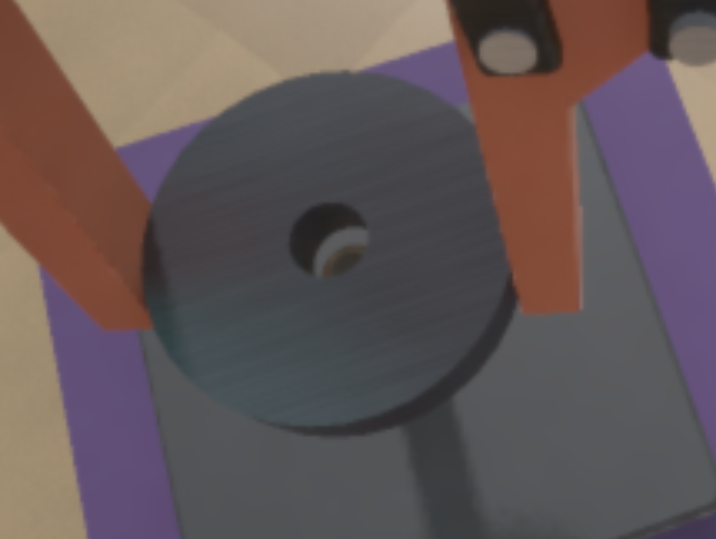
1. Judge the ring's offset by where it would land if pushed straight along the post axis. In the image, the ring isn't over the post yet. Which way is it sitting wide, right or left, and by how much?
Right, 1 mm
